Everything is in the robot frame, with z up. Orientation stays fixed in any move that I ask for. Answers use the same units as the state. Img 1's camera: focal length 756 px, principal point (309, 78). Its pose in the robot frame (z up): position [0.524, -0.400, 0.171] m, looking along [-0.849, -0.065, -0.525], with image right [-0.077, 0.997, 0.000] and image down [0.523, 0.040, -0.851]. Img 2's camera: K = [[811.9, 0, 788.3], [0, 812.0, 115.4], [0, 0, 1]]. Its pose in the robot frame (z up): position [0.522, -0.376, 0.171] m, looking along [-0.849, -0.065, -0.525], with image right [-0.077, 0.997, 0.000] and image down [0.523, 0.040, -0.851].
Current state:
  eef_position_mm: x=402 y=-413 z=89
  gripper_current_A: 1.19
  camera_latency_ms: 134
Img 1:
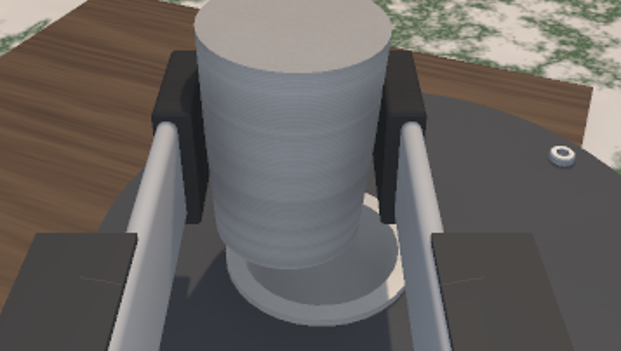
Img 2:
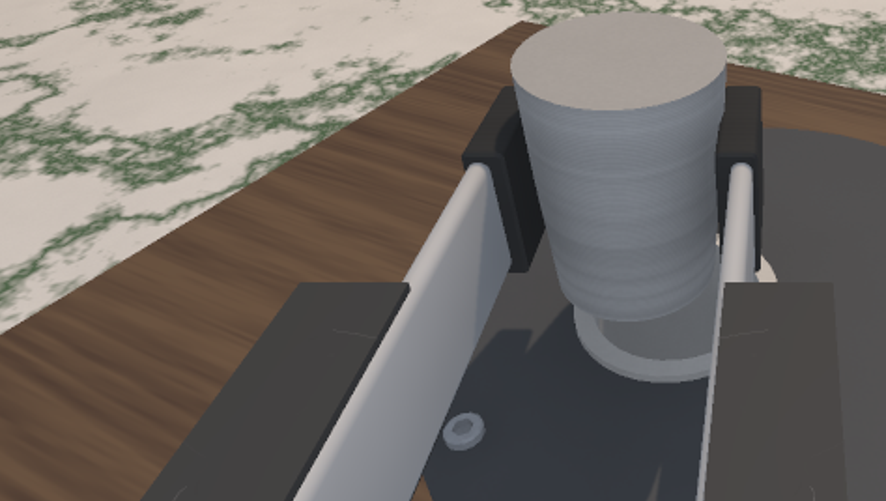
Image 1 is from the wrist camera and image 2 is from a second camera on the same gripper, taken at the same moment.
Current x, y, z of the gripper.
x=402 y=-413 z=89

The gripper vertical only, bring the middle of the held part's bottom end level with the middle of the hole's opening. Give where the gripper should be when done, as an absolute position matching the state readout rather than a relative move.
x=402 y=-413 z=80

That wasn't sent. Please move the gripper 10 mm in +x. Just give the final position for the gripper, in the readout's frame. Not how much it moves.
x=412 y=-413 z=89
